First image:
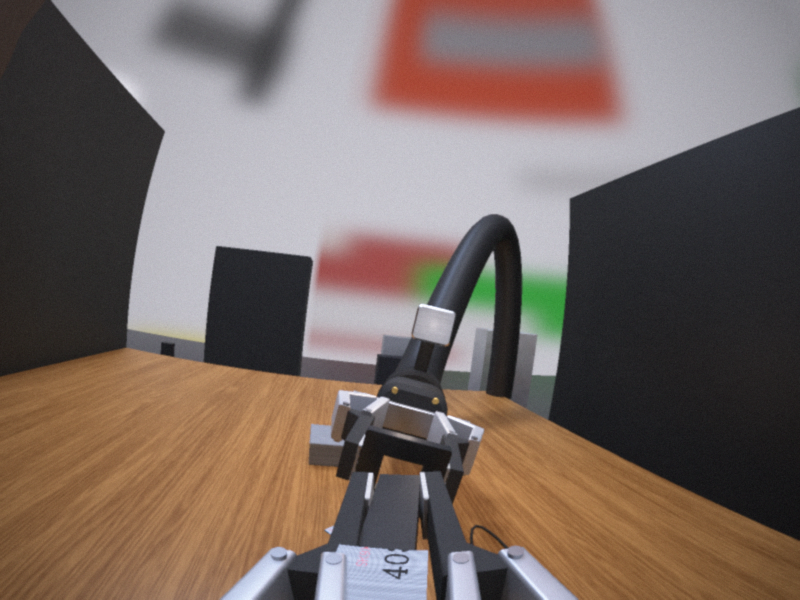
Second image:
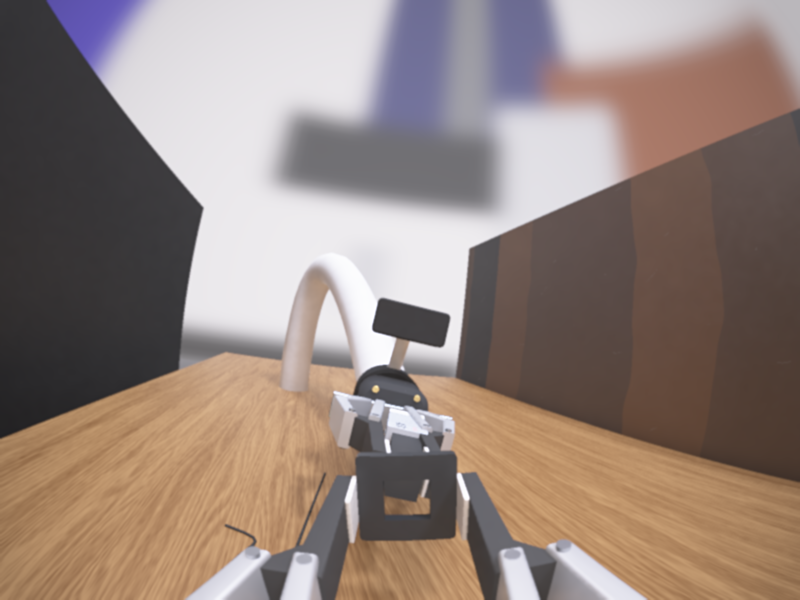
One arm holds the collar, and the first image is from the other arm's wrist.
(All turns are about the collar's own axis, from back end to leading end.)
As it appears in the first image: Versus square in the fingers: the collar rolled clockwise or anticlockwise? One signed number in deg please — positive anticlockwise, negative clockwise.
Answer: 0
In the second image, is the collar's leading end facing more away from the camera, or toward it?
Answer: Away
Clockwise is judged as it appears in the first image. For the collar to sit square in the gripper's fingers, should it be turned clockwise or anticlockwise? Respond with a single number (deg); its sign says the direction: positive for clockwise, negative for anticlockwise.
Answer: 0
